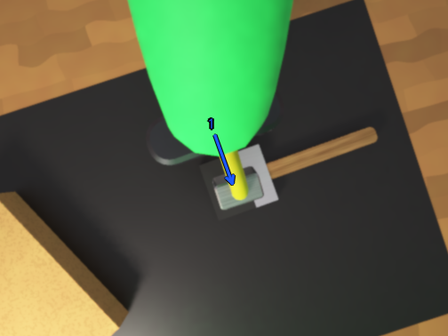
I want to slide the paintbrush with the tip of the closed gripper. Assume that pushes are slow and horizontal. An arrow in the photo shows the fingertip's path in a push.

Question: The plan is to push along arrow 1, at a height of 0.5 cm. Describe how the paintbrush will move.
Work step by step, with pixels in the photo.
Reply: The push goes from (215, 135) to (232, 183).
In the photo, it goes mostly down.
The center of mass is at (267, 171).
The push's line passes left of the center of mass.
Pushing down, left of the center of mass, turns it counterclockwise.
Answer: It slides, and turns counterclockwise by about 15° (seen from above).
